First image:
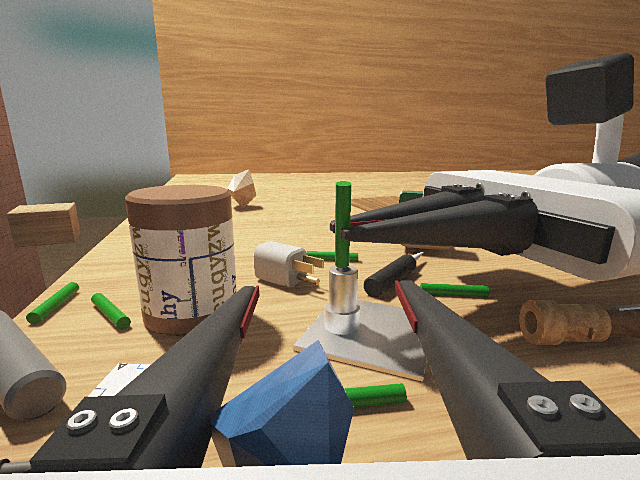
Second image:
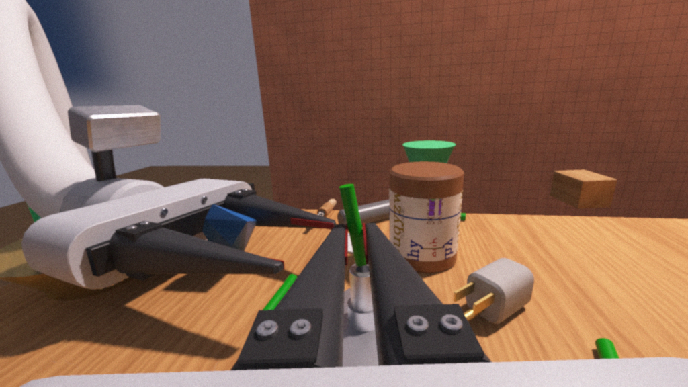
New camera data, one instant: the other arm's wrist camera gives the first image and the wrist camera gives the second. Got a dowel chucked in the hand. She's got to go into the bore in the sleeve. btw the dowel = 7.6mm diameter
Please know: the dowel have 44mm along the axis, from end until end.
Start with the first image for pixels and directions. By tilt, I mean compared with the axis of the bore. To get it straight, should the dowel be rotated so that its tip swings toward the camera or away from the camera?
Toward the camera

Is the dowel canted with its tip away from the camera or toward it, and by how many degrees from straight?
Tip away from the camera, 11°

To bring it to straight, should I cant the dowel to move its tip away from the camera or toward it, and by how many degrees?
Tip toward the camera, 11°

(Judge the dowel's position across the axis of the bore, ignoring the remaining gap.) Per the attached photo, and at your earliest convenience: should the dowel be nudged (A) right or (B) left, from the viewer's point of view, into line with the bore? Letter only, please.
A

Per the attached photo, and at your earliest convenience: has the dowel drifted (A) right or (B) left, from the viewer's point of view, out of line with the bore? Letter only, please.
B

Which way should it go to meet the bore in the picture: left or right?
Right
